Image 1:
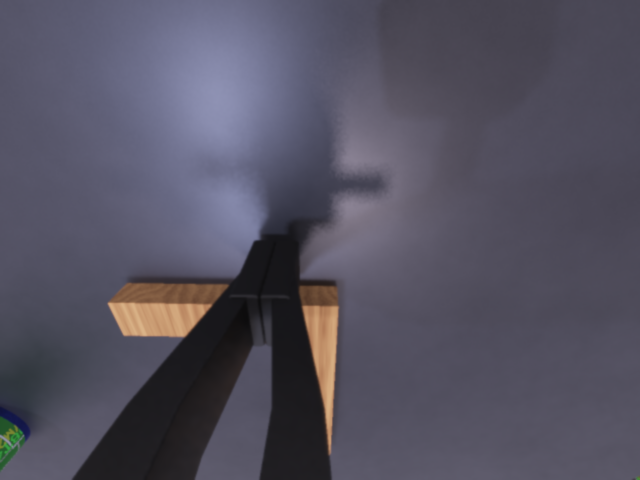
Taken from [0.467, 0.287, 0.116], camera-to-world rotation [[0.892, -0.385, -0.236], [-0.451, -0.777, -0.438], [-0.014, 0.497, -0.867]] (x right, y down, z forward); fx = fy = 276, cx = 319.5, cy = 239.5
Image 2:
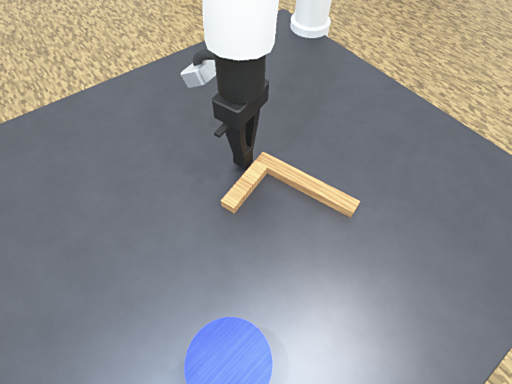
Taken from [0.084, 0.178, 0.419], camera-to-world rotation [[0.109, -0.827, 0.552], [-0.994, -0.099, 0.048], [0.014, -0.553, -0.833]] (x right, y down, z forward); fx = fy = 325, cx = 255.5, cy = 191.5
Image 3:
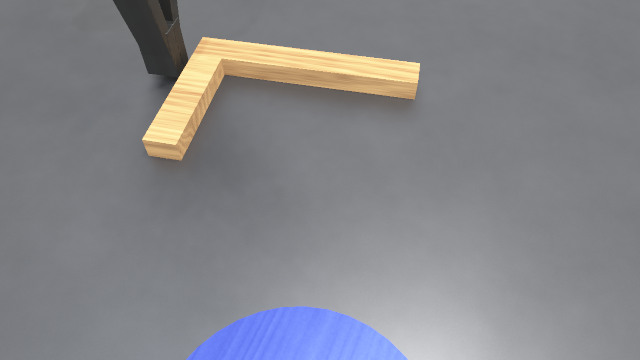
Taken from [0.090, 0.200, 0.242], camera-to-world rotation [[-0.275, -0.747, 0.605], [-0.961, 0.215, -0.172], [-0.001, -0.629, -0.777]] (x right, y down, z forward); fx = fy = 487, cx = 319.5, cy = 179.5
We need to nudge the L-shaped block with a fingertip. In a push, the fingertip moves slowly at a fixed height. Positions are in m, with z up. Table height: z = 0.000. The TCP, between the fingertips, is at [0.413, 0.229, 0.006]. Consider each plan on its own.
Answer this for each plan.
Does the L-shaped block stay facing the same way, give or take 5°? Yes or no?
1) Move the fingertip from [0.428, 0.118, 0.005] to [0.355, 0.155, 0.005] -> No
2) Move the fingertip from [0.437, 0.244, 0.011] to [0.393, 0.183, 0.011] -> Yes
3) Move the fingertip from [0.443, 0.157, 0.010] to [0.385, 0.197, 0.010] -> No
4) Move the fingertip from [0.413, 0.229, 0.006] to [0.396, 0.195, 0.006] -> Yes
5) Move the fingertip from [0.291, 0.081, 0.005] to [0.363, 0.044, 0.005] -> No
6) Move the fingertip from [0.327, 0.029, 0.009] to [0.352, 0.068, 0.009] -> Yes
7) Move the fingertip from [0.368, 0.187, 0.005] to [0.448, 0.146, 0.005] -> No
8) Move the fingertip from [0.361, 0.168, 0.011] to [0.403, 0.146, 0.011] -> Yes
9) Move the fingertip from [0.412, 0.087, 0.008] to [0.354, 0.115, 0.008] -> No
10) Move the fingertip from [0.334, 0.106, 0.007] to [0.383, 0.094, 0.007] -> No
